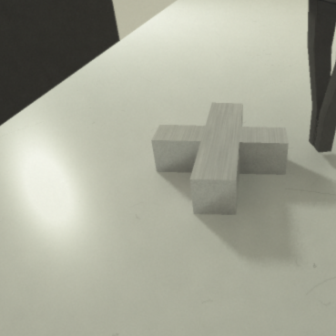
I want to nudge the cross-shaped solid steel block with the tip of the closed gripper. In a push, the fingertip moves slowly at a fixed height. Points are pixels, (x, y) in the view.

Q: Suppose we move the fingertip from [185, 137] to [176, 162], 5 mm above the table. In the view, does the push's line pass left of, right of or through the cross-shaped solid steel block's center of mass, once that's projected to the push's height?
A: Left of it

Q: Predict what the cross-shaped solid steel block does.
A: It slides, and turns counterclockwise by about 30° (seen from above).
